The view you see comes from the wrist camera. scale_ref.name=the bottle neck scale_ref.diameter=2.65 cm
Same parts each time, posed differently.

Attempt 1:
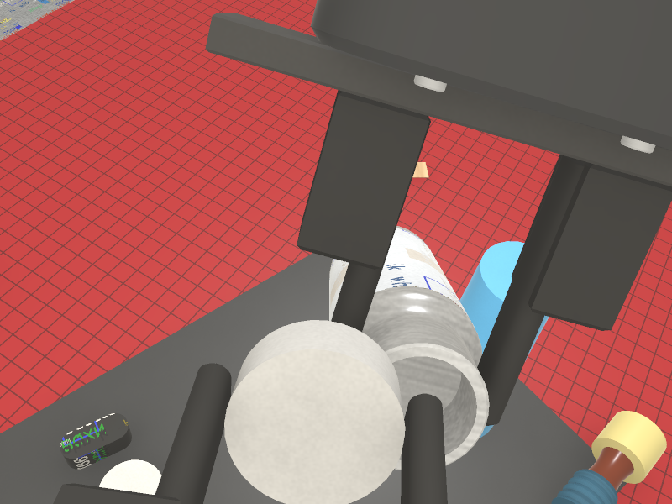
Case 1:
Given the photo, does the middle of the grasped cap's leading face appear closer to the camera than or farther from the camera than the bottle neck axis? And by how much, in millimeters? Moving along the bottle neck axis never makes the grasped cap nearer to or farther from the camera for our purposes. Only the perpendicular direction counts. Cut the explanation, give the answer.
6.1 mm closer
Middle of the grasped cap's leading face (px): (318, 395)
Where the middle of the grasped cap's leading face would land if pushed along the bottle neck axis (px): (318, 391)

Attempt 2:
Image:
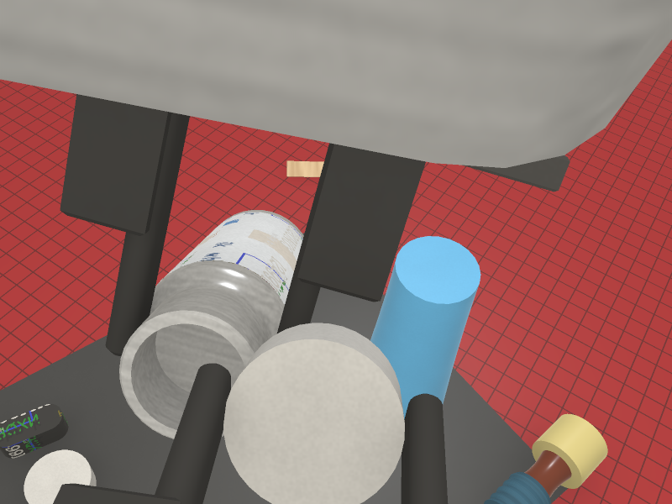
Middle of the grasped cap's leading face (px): (319, 402)
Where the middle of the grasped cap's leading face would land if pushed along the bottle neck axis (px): (320, 396)
